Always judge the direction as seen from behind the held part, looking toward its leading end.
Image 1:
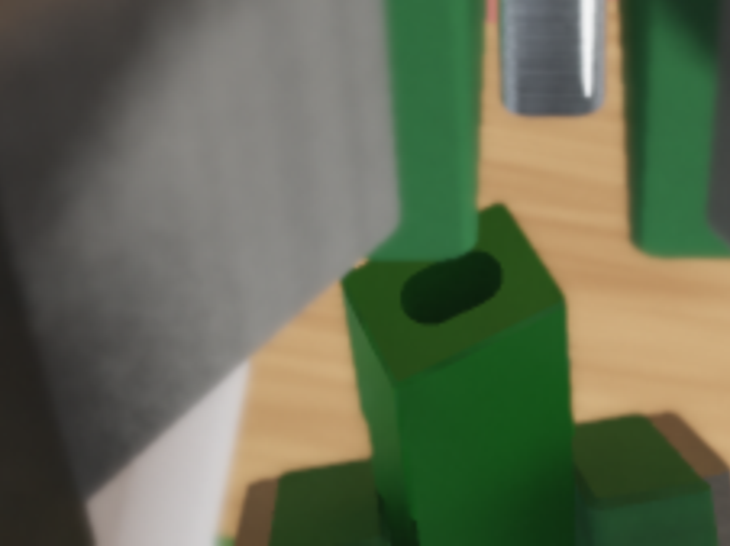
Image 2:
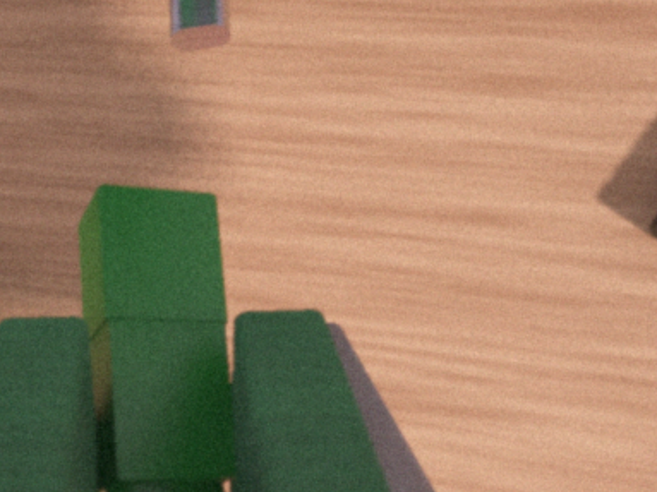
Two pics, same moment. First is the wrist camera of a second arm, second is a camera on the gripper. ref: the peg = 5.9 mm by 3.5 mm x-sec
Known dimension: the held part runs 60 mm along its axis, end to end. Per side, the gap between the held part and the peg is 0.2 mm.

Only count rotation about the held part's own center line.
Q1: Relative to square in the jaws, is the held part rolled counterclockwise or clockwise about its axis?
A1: clockwise
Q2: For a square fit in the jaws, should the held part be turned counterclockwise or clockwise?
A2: counterclockwise
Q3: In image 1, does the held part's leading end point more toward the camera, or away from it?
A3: toward
